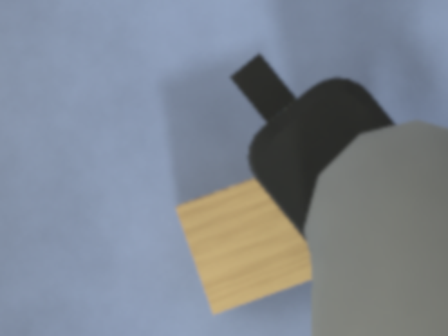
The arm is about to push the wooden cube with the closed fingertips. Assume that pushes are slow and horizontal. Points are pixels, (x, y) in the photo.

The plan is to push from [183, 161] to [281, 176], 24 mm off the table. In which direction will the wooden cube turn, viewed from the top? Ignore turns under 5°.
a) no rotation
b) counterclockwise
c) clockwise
c

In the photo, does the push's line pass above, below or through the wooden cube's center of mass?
Above it

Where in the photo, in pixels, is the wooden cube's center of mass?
[245, 239]
